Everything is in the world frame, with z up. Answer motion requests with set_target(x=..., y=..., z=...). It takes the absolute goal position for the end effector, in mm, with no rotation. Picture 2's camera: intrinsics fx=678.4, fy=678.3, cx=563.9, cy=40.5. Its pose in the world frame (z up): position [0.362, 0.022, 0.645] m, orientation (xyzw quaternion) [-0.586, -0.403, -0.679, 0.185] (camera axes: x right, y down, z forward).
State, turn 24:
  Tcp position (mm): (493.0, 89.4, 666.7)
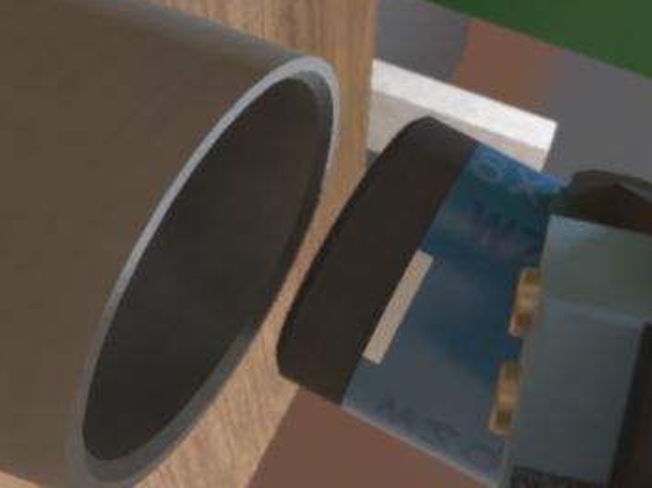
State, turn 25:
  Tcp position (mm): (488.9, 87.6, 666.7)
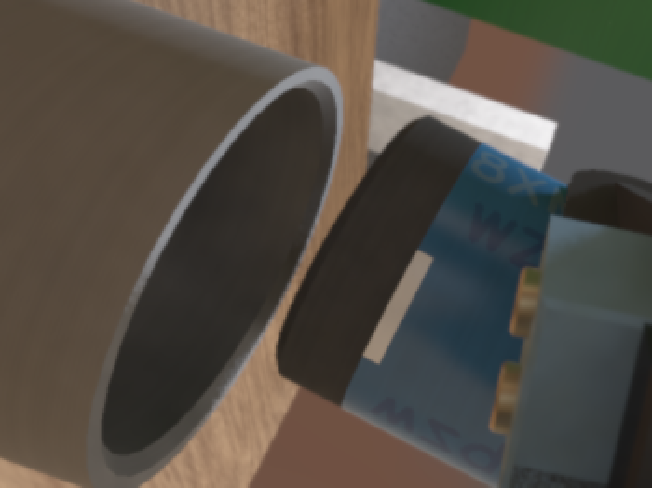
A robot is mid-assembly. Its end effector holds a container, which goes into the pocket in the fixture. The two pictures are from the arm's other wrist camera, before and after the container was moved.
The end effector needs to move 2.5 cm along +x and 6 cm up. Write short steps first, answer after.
Now at (488.9, 87.6, 666.7)
Move by (25.0, 0.0, 60.0)
x: 488.9 + 25.0 = 513.9
y: 87.6 + 0.0 = 87.6
z: 666.7 + 60.0 = 726.7
Answer: set_target(x=513.9, y=87.6, z=726.7)
